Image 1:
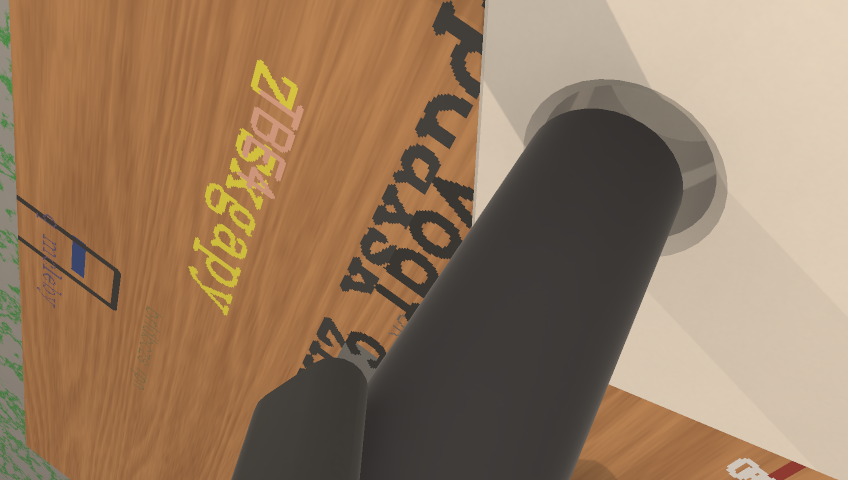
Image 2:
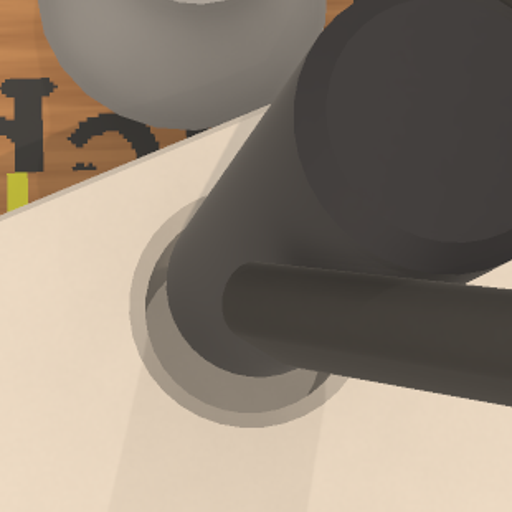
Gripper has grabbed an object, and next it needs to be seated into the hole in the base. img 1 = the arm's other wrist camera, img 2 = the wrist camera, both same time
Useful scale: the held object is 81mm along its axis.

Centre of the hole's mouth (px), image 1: [619, 173]
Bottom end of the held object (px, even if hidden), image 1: [605, 172]
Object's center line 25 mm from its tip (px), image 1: [547, 280]
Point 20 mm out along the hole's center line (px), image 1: [566, 258]
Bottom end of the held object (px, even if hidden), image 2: [255, 286]
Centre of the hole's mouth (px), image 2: [252, 304]
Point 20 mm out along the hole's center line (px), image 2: [269, 271]
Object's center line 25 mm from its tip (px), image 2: [296, 250]
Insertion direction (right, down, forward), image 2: [-0.18, 0.31, 0.93]
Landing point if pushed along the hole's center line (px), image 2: [254, 289]
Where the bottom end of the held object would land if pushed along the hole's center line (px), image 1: [610, 164]
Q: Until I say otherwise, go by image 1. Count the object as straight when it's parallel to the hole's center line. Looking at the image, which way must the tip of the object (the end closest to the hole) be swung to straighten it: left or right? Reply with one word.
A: right
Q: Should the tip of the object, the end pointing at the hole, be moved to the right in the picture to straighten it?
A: Yes
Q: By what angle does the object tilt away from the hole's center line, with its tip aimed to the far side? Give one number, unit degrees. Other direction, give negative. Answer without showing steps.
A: 4.0
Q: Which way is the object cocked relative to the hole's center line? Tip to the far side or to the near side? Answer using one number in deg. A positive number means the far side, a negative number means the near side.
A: 4.0
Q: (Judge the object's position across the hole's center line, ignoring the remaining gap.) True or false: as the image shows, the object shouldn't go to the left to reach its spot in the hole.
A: True
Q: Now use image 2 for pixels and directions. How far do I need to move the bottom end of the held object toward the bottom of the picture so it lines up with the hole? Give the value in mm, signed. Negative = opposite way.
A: 1.9
